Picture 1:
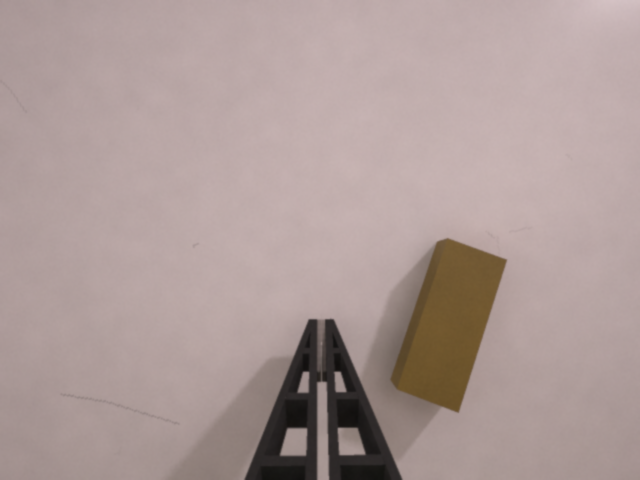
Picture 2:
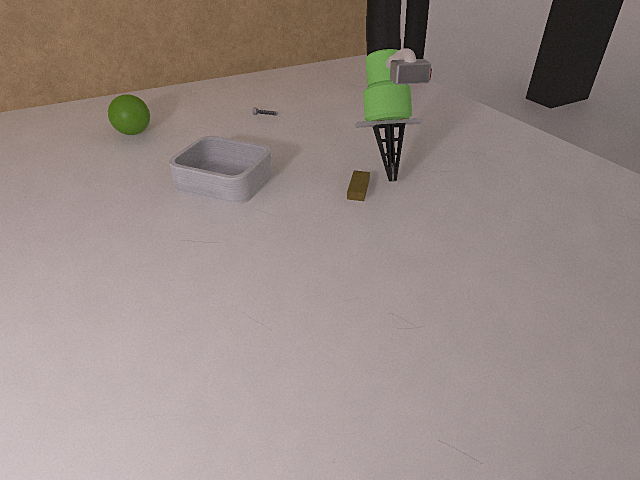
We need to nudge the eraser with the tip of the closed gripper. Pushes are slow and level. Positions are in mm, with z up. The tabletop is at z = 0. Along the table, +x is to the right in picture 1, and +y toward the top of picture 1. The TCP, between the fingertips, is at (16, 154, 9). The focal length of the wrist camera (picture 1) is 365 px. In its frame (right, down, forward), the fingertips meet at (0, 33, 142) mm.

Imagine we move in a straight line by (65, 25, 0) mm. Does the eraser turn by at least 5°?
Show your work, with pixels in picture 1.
The push goes from (321, 324) to (486, 260).
In picture 1, it goes mostly right.
The center of mass is at (447, 321).
The push's line passes above the center of mass.
Pushing right, above the center of mass, turns it clockwise.
Answer: Yes.
